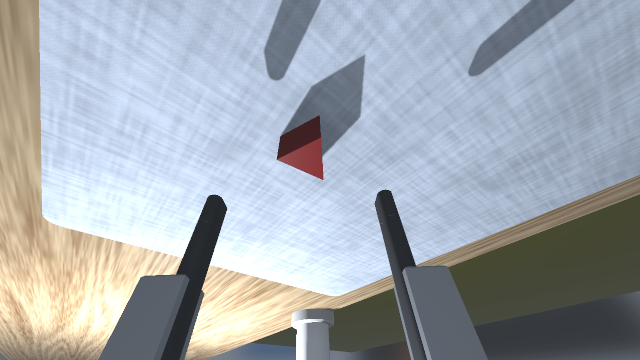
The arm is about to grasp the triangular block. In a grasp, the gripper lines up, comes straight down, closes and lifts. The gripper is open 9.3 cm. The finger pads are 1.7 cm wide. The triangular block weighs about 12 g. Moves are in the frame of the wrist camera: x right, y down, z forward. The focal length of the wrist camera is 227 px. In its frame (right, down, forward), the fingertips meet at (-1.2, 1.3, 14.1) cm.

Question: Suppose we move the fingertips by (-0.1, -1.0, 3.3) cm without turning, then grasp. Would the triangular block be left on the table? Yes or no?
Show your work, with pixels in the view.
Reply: Open fingertips: (241, 185) and (364, 182)
Their height above the table: 1.6 cm
Way in: clear.
Between the pads: nothing. They close 0.4 cm to the side of it.
Answer: Yes

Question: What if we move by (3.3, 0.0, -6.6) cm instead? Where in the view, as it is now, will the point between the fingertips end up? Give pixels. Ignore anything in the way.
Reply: (385, 218)

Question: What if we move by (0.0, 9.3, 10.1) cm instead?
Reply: (308, 279)

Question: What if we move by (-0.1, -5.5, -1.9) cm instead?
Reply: (295, 100)

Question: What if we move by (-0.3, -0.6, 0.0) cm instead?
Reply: (295, 190)

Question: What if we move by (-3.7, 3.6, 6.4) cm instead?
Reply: (265, 233)

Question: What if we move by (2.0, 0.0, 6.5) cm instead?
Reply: (329, 193)
